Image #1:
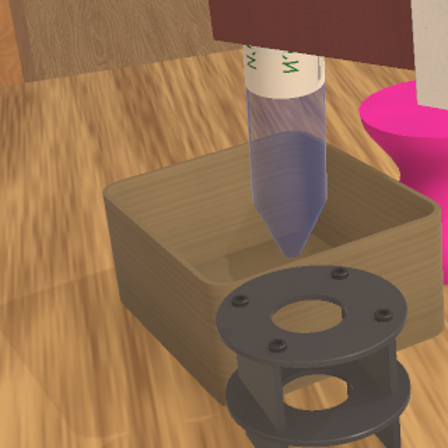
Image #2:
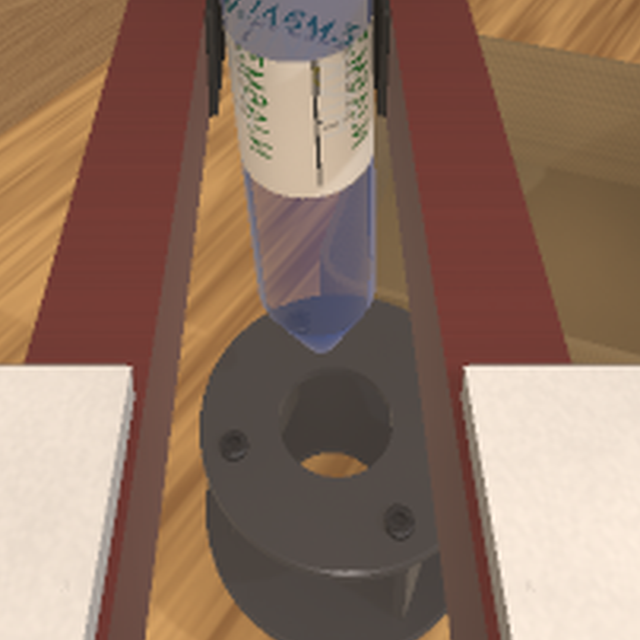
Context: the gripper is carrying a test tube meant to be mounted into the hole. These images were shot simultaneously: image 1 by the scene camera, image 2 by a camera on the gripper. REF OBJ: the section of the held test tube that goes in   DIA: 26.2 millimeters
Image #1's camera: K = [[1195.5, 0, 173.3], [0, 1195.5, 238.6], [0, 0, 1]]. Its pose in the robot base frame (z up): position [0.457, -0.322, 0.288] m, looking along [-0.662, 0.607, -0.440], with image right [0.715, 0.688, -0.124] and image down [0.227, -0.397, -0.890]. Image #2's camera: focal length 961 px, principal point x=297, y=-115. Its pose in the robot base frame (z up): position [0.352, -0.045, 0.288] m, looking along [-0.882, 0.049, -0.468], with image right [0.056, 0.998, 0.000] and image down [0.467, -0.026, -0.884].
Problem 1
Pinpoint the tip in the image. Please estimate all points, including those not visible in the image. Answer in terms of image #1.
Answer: x=291, y=252
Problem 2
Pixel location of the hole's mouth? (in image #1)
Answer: x=308, y=313
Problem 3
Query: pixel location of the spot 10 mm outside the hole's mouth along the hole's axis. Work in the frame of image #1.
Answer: x=306, y=289
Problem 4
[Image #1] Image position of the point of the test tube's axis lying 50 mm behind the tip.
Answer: x=286, y=130
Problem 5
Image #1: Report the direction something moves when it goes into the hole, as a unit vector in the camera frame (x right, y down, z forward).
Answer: [0.12, 0.89, 0.44]
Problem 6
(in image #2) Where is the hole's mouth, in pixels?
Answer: x=335, y=419
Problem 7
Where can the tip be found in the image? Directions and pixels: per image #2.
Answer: x=321, y=339
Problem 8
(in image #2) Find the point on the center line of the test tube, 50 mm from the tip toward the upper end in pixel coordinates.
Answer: x=311, y=203
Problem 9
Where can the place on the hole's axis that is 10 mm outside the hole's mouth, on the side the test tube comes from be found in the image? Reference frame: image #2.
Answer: x=336, y=393
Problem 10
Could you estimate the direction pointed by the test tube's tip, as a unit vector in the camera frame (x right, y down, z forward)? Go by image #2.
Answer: [0.05, 0.82, 0.56]
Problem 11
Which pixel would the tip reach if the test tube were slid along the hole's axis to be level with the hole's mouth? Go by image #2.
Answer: x=319, y=411
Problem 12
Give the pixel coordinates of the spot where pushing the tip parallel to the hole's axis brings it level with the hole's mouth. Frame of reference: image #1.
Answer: x=297, y=315
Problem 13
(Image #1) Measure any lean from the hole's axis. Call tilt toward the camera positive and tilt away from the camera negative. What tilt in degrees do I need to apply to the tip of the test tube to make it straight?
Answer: +7°
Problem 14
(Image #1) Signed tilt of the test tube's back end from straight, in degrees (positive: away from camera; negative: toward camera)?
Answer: -7°
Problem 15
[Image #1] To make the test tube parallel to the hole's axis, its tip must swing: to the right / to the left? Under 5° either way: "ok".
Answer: ok
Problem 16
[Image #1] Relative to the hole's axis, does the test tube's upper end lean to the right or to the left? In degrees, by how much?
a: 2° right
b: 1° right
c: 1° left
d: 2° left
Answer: a
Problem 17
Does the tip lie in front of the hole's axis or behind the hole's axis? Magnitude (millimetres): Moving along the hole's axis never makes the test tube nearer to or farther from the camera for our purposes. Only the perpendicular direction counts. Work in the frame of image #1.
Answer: In front, 1.3 mm
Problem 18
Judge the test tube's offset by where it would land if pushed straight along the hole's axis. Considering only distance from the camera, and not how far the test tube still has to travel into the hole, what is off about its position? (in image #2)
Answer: It is too far from the camera
